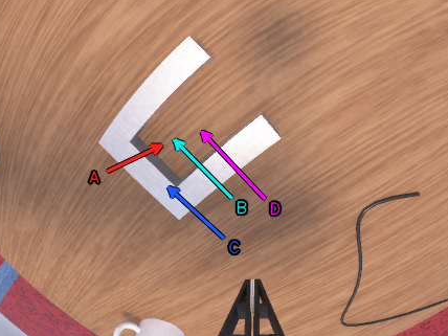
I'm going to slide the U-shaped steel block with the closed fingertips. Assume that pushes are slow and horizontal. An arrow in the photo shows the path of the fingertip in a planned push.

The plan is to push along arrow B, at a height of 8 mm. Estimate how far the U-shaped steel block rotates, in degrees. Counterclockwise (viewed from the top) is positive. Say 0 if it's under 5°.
0
